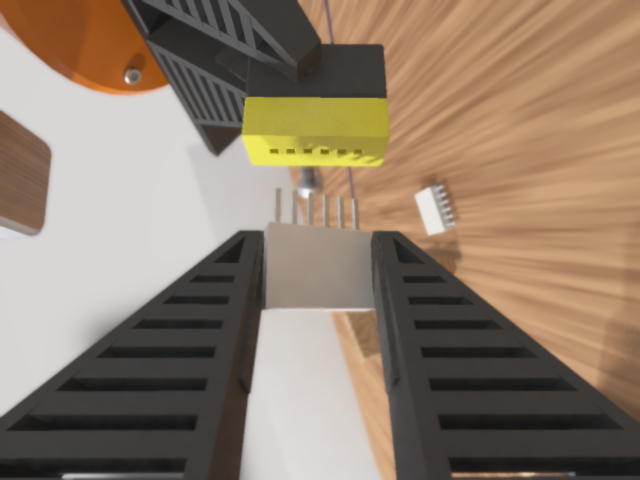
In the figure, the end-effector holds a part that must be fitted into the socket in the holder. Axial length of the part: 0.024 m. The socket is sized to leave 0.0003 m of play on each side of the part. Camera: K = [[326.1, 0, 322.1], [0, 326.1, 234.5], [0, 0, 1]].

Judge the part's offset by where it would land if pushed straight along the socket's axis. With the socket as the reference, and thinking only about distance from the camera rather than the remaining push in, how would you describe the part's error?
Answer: Further from the camera than the target
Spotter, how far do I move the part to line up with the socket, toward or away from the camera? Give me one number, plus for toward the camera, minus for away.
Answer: +5 mm
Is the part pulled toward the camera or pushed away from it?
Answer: pushed
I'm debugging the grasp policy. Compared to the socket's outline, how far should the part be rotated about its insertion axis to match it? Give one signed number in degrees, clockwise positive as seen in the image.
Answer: -20.0°
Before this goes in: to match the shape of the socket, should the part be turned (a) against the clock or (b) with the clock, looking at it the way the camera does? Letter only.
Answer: a
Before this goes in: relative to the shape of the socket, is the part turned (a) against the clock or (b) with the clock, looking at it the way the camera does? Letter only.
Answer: b
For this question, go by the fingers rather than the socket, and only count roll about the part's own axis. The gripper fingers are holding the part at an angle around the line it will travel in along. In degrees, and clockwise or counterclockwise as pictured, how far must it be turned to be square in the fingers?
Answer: 20.0 degrees, counterclockwise
